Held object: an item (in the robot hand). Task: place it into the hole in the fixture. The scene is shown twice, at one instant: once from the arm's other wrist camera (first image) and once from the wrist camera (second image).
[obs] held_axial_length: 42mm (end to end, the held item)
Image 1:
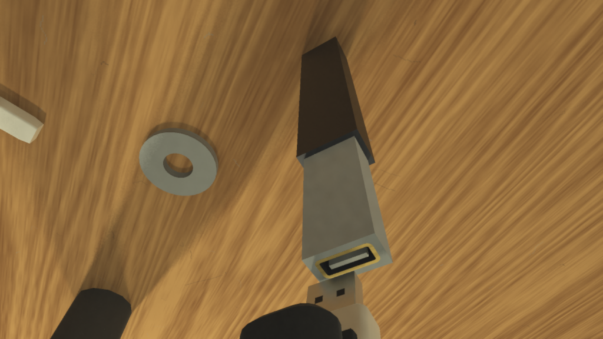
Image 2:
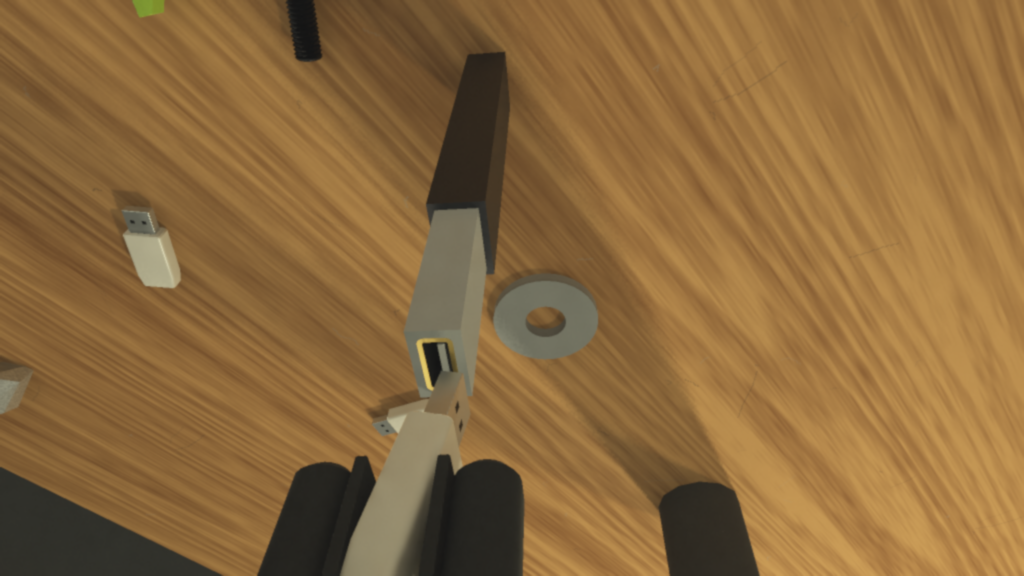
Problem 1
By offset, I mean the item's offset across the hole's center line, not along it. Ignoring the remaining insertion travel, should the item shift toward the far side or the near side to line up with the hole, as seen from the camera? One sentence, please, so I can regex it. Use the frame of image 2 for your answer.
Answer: It should shift toward the near side.
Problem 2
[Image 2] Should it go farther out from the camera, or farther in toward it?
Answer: Farther in toward the camera, 4.0 mm.
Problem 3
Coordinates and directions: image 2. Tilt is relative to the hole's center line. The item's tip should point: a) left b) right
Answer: a
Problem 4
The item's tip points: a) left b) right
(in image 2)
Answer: b
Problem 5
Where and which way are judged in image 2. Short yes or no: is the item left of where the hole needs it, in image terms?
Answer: No
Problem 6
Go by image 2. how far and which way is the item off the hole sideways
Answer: 4.1 mm right
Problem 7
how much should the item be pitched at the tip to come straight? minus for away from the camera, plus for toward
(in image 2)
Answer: -3°
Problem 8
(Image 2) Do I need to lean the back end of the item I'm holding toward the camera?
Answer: Yes.
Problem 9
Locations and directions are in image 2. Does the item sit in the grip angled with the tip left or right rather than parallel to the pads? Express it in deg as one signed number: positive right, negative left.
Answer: 11
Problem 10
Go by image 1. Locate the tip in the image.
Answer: [334, 284]
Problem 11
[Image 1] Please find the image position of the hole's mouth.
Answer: [347, 261]
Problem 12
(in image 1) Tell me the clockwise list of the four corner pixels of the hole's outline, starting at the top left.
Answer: [318, 263], [367, 245], [376, 259], [328, 276]
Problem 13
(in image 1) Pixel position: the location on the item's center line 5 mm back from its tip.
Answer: [334, 300]
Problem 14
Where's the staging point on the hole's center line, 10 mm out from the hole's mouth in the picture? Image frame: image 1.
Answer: [351, 298]
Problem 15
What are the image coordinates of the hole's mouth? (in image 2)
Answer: [439, 365]
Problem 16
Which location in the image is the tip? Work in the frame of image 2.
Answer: [456, 392]
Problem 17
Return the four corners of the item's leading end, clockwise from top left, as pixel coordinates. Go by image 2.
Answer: [440, 369], [463, 372], [471, 413], [449, 411]
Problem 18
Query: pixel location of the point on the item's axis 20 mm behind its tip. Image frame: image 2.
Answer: [422, 479]
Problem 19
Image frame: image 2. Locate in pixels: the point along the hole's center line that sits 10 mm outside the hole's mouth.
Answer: [432, 405]
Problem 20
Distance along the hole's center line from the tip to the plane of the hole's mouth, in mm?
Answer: 2.7 mm
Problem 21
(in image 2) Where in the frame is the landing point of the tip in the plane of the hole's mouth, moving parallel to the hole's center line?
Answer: [457, 382]
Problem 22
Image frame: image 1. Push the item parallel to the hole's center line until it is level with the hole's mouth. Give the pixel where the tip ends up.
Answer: [334, 275]
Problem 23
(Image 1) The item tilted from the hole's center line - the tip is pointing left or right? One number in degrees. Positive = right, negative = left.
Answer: 4
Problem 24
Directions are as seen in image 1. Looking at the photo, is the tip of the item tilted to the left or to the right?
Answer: To the right.
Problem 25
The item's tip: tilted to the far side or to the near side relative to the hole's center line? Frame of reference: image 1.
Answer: Far side
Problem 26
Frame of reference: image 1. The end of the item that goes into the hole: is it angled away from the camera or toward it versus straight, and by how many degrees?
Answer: Away from the camera, 10°
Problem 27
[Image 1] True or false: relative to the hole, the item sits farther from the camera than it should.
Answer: True
